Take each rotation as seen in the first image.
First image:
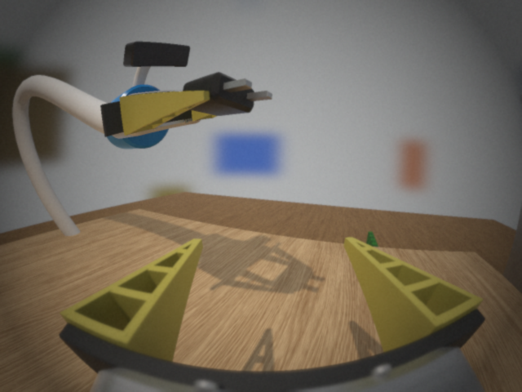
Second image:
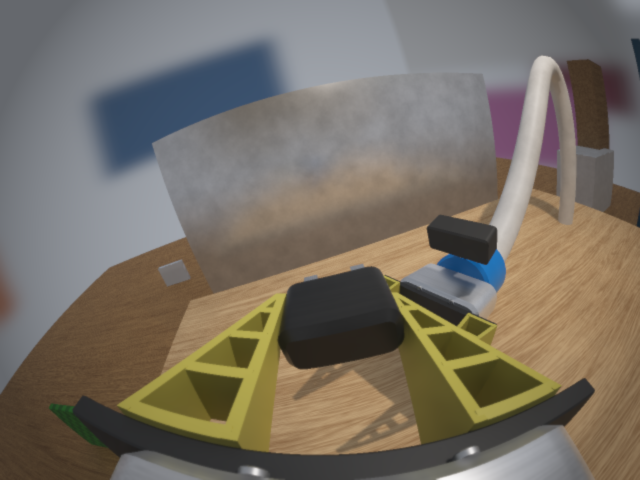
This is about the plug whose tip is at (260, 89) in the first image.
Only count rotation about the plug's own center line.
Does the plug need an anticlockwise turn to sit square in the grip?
Yes

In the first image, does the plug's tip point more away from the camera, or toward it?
Toward
